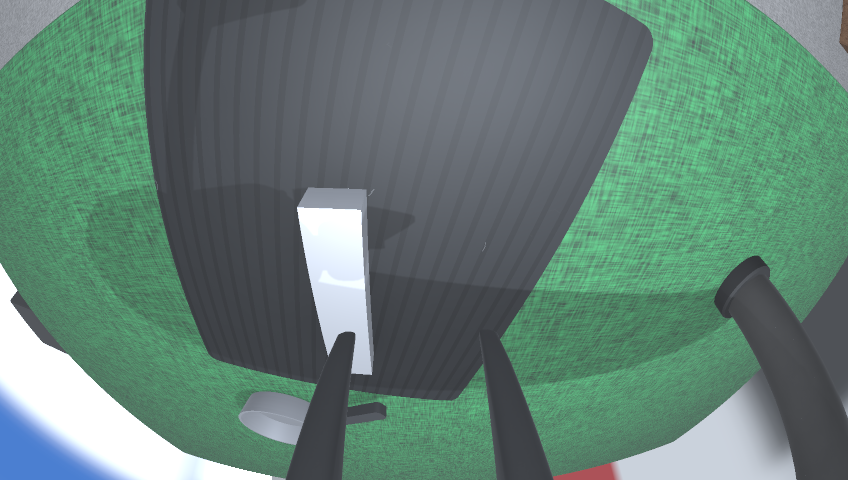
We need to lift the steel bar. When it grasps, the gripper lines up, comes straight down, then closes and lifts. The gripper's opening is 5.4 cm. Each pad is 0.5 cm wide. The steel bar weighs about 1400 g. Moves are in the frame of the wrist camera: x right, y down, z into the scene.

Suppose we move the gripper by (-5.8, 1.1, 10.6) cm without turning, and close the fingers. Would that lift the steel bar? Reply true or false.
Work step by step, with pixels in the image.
Open fingertips: (311, 306) and (378, 307)
Their height above the table: 1.9 cm
Way in: clear.
The fingers overlap it by 0.6 cm from their tips.
Width at the pads: 3.8 cm
Once gripped, the pads press on it about 5° from head-on.
Weight: about 1400 g
Center of mass: (343, 300), 0.0 cm horizontally from the middle of where it's gripped
The pads can hold that.
Answer: true

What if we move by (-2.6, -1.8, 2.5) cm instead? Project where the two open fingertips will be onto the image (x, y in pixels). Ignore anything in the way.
(315, 284) and (419, 284)

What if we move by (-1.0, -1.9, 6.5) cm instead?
(359, 275) and (446, 273)

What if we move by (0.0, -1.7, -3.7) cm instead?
(330, 316) and (498, 313)

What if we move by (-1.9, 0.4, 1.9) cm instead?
(326, 330) and (434, 330)
